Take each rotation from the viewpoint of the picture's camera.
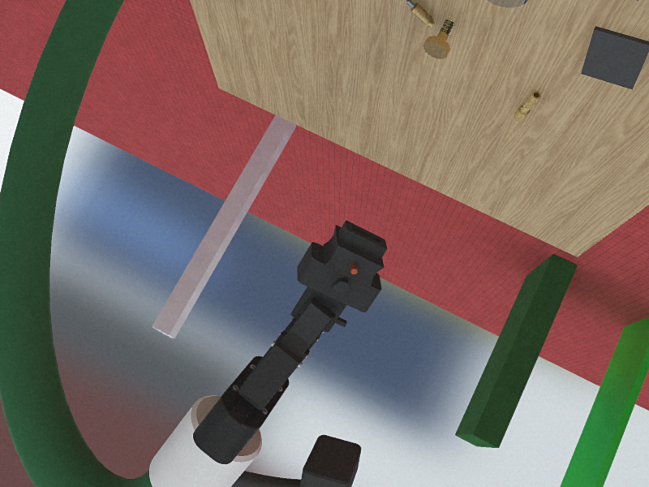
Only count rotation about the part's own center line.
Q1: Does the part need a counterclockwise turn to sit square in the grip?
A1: No
